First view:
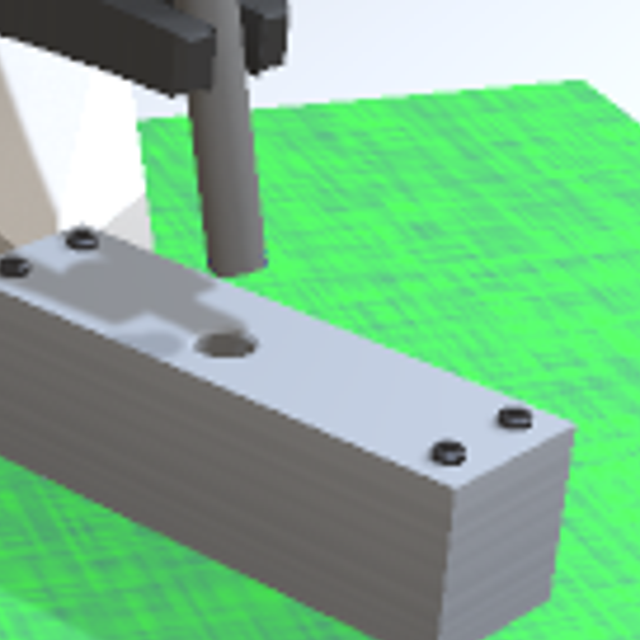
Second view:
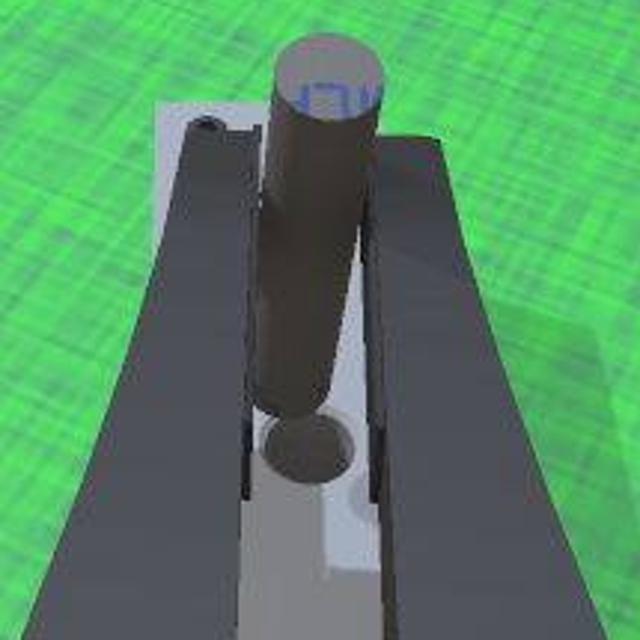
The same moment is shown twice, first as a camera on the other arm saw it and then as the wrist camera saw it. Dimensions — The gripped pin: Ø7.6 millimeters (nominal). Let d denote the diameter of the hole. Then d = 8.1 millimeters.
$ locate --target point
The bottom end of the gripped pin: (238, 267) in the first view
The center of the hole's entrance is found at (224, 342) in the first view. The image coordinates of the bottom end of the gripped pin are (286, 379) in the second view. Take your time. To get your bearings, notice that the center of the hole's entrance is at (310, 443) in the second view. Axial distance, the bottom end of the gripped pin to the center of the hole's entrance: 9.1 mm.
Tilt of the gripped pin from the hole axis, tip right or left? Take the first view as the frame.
Right
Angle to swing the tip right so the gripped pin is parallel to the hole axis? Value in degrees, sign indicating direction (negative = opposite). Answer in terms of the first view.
-9
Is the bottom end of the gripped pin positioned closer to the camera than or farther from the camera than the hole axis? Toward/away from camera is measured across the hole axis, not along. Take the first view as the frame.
Farther
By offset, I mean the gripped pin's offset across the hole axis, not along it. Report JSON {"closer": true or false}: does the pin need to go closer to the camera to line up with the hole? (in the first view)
{"closer": true}
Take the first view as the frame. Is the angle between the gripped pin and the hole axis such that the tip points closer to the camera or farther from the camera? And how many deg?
Closer, 6°
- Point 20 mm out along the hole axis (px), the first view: (230, 187)
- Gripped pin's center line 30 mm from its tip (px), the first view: (207, 13)
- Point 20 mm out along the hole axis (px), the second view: (321, 289)
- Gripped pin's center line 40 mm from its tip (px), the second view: (326, 96)
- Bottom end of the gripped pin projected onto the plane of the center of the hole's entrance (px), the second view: (282, 446)
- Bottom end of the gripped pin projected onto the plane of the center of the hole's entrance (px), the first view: (235, 336)
